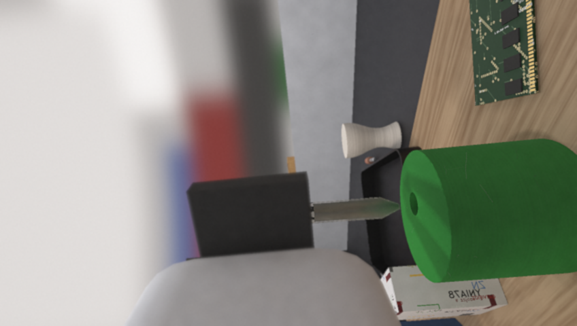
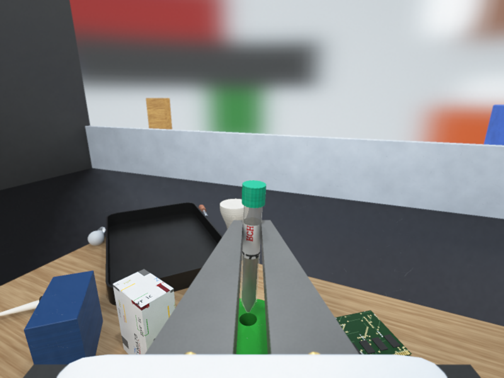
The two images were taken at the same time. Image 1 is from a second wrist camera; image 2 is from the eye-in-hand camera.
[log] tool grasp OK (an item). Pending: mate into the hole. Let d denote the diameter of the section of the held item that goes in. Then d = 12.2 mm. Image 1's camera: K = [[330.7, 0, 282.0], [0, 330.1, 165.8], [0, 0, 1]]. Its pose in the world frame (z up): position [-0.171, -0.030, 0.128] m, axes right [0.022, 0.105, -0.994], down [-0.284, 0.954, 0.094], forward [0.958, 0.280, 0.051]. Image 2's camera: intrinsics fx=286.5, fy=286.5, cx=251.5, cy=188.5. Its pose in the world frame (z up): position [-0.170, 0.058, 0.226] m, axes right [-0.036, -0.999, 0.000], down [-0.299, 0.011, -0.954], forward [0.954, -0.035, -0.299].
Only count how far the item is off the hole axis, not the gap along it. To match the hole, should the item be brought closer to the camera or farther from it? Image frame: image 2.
Farther
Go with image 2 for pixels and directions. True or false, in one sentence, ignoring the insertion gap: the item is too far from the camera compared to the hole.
False, it is not too far from the camera.
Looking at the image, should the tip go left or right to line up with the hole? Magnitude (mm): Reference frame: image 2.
0.1 mm left
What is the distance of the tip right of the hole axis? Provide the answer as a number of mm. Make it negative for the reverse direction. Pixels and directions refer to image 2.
0.1
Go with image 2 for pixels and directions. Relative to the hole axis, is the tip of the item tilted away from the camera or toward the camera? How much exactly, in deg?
3 degrees away
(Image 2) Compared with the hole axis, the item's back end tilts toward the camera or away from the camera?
toward
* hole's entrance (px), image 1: [413, 203]
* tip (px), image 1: [399, 206]
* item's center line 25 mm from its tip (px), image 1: [357, 209]
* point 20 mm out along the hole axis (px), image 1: [379, 206]
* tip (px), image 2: [248, 311]
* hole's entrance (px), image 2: [248, 319]
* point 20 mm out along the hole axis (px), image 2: [248, 297]
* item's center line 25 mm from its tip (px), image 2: [249, 284]
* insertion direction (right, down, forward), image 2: [0.00, 0.95, 0.30]
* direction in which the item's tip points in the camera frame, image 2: [-0.04, 0.94, 0.35]
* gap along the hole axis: 9.0 mm
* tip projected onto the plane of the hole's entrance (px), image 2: [248, 321]
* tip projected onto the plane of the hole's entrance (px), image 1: [414, 205]
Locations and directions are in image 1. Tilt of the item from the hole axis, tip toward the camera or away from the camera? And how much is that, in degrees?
4 degrees away
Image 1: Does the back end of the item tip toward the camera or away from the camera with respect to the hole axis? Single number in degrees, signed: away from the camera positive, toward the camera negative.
-4
